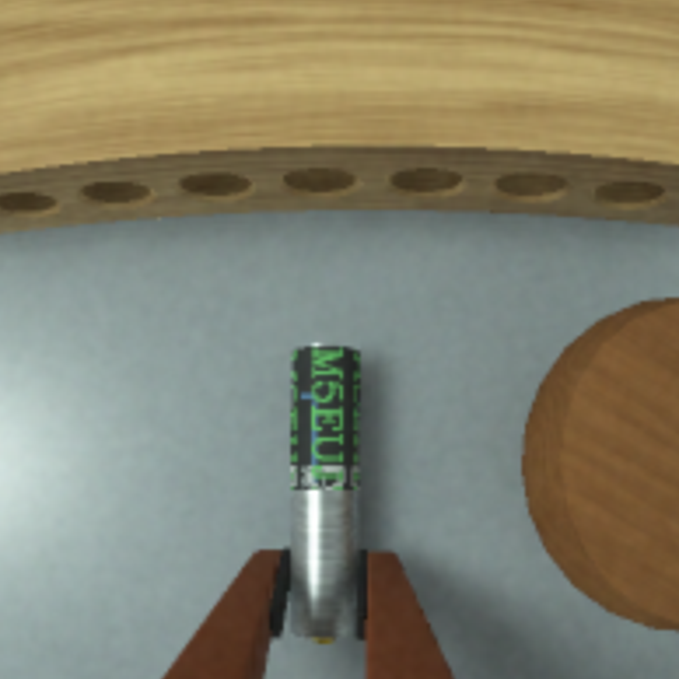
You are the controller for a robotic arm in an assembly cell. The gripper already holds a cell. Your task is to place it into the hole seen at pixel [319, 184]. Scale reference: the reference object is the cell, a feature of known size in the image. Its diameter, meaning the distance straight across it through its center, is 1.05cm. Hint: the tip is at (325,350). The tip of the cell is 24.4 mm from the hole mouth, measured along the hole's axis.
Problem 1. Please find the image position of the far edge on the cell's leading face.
(325,355)
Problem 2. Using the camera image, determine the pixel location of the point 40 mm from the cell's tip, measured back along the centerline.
(324,608)
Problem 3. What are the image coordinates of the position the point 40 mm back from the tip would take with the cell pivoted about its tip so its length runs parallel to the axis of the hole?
(325,608)
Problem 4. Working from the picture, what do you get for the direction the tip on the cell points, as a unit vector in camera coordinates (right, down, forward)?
[0.01, -1.00, -0.07]
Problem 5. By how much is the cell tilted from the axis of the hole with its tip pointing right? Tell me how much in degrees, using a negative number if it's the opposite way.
0
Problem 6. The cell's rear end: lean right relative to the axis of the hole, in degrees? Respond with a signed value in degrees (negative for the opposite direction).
0
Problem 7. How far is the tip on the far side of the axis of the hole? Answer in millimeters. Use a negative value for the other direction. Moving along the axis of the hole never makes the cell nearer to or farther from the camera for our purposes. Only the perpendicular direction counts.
8
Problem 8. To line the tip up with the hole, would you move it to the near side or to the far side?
Near side
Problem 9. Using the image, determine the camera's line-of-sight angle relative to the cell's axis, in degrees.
80°
